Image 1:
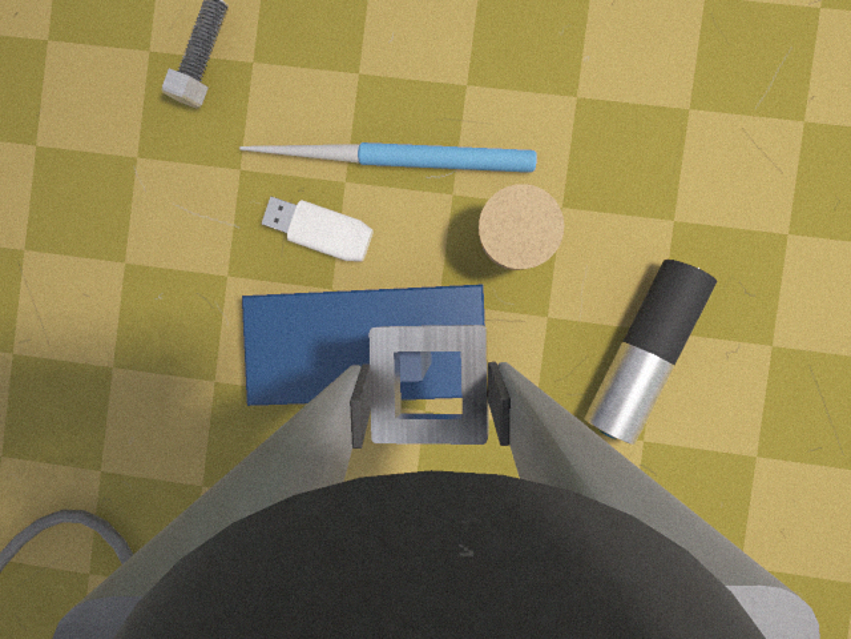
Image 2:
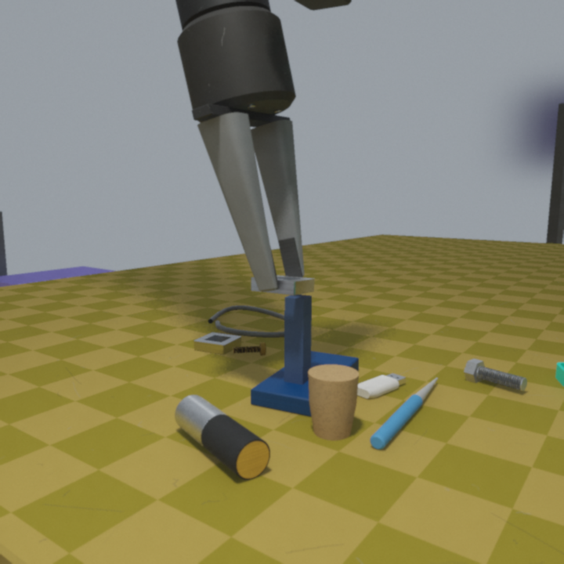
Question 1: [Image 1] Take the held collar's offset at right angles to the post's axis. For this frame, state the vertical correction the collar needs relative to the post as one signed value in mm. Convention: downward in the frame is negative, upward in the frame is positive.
+6.3 mm
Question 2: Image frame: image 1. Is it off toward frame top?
No
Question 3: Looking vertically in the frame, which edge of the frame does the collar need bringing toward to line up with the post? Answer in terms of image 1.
The top edge
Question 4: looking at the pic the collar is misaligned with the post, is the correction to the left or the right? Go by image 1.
to the left
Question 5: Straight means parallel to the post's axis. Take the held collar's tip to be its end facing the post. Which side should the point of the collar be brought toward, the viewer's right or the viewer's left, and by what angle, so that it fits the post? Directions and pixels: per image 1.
The viewer's left, 5°
